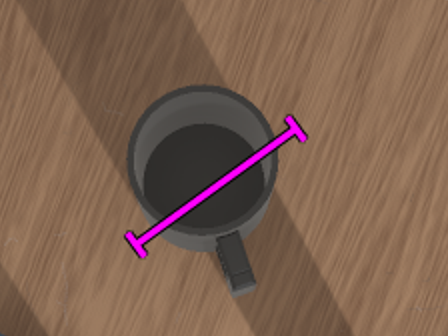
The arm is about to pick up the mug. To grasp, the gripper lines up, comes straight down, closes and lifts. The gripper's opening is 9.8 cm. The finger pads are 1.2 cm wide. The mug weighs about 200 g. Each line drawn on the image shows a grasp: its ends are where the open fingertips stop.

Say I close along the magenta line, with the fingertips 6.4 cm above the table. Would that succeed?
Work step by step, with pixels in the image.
Open fingertips: (135, 244) and (295, 128)
Way in: clear.
The fingers overlap it by 2.5 cm from their tips.
Width at the pads: 7.0 cm
Once gripped, the pads press on it about 10° from head-on.
Weight: about 200 g
Center of mass: (207, 186), 0.6 cm horizontally from the middle of where it's gripped
The pads can hold that.
Answer: Yes.
